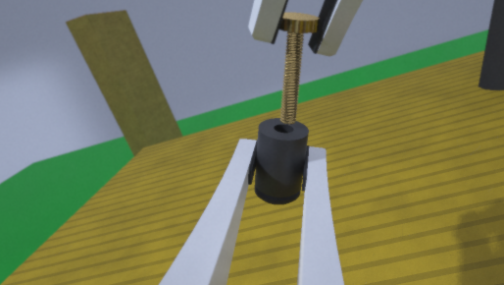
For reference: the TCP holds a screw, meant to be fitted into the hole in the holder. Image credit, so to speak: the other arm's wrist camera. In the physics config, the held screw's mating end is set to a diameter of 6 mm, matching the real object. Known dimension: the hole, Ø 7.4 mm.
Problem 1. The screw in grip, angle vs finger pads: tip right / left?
Right

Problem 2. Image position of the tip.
(288, 121)

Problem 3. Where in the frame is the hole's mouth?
(283, 128)

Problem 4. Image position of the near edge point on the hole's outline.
(283, 132)

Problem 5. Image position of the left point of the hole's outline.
(273, 127)

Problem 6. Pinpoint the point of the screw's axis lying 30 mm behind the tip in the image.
(295, 38)

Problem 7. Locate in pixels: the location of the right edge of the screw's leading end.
(295, 121)

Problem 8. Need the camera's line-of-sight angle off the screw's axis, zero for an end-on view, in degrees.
65 deg

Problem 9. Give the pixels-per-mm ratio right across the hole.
2.7

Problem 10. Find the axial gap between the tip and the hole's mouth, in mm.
2.4 mm

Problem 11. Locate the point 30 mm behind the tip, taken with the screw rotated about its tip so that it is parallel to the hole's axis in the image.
(296, 38)

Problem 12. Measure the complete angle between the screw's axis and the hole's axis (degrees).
1 deg
